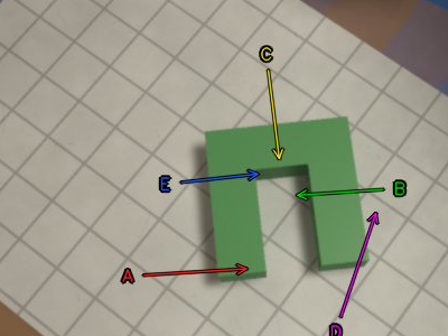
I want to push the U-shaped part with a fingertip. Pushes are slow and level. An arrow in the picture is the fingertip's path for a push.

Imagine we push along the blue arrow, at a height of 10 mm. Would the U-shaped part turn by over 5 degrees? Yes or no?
Yes
